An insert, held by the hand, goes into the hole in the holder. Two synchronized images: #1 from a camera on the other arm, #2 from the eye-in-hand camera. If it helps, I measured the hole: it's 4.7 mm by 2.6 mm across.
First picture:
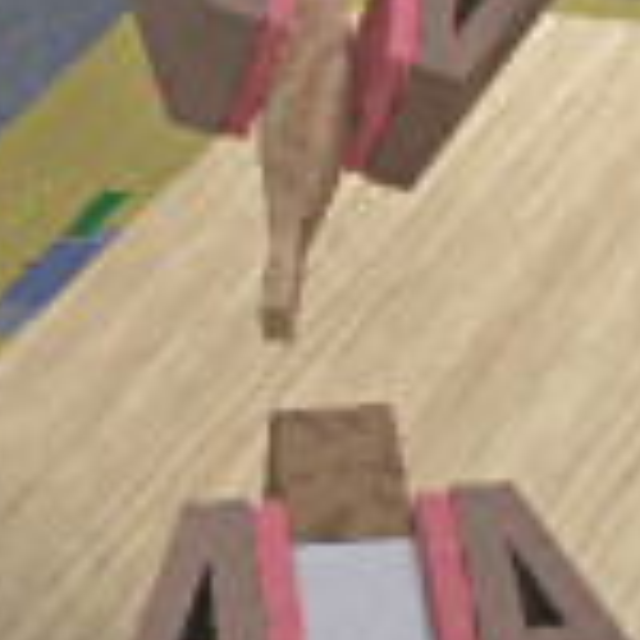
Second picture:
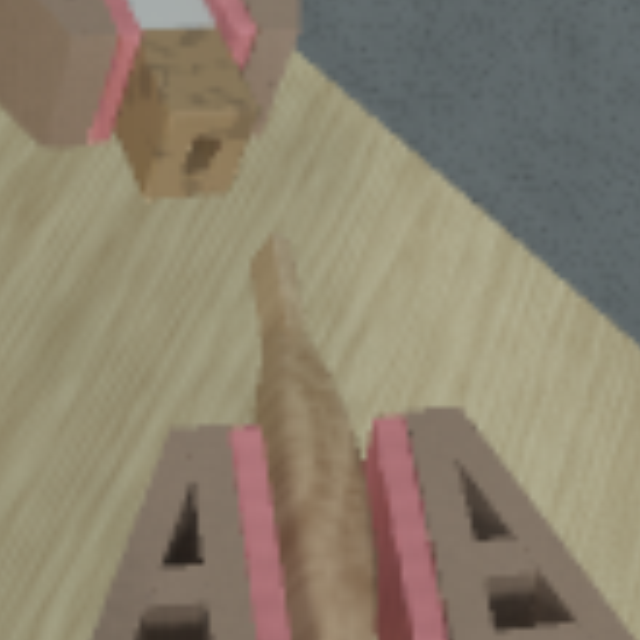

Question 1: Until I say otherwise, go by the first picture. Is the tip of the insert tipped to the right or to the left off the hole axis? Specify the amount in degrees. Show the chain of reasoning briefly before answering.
Tip at (275, 325)
30 mm back along its center line: (313, 63)
If it were straight, that would be at (236, 43)
The difference has a component of 74.2 px to the right
At about 11.9 px/mm, that's 74.2 / 11.9 = 6.2 mm
Its tail end leans asin(6.2 / 30) = 12° that way, so its tip points to the left
So: 12 degrees left
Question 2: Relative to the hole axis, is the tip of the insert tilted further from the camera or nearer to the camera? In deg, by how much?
6 degrees nearer
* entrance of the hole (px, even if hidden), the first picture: (326, 447)
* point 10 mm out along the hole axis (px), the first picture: (309, 335)
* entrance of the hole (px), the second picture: (202, 157)
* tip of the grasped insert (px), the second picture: (271, 249)
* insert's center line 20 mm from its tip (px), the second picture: (303, 452)
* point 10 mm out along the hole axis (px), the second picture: (241, 242)
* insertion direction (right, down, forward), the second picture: [-0.30, -0.65, 0.70]
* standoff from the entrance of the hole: 11.1 mm
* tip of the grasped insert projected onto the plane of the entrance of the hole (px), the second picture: (227, 155)
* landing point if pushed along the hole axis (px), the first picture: (292, 449)
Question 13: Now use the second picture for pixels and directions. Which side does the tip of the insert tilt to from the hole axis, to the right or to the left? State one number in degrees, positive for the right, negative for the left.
13
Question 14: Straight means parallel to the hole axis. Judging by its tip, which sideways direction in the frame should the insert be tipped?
Left
